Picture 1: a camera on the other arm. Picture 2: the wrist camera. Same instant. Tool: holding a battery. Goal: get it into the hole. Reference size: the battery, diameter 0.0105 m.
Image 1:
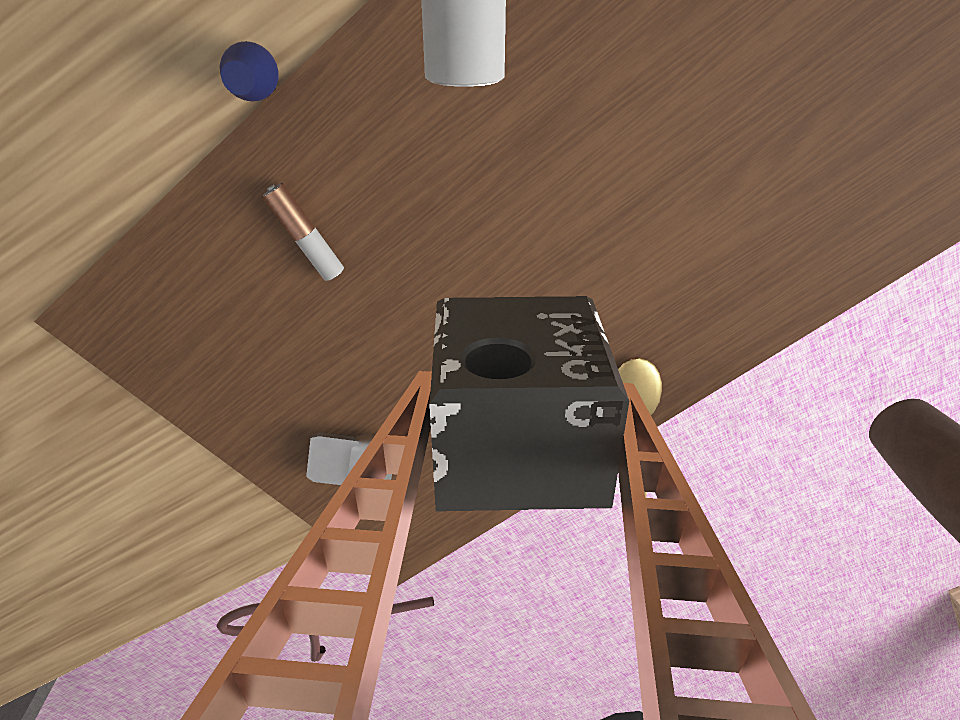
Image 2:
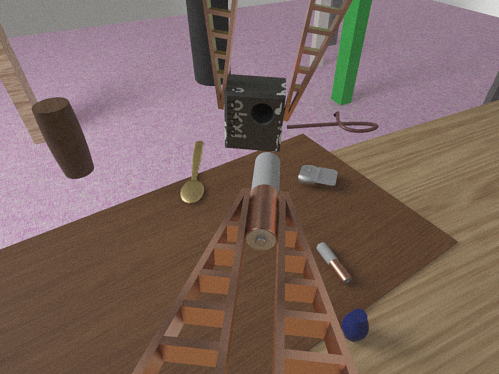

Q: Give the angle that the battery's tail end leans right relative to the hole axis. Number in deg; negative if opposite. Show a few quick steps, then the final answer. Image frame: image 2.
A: Leading end at (267, 162)
30 mm back along its center line: (263, 210)
If it were straight, that would be at (263, 210)
The difference has a component of 0.0 px left
At about 2.85 px/mm, that's 0.0 / 2.85 = 0.0 mm
Its tail end leans asin(0.0 / 30) = 0° that way
Final answer: 0
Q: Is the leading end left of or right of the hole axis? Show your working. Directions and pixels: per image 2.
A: Leading end at (267, 162), hole at (262, 114)
Gap along the axis ≈ 44.1 mm
Pushed straight in, it lands at (271, 114)
Its miss has a component of 9.6 px right
Scale that way ≈ 1.9 px/mm
Offset = 9.6 / 1.9 = 5.1 mm
Final answer: right
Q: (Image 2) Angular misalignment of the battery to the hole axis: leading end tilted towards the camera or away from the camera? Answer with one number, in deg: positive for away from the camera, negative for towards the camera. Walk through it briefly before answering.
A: If it were straight, the battery would be seen about 34° from end-on
It's seen about 34° from end-on
Its tail end leans 34 - 34 = 0°
Final answer: 0
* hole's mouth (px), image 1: (498, 357)
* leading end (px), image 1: (464, 79)
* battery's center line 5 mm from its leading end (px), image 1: (464, 37)
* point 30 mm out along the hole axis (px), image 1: (501, 184)
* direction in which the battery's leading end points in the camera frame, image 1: [0.00, 0.84, 0.55]
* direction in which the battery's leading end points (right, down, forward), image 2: [0.09, -0.62, 0.78]
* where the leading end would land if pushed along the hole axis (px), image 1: (468, 358)
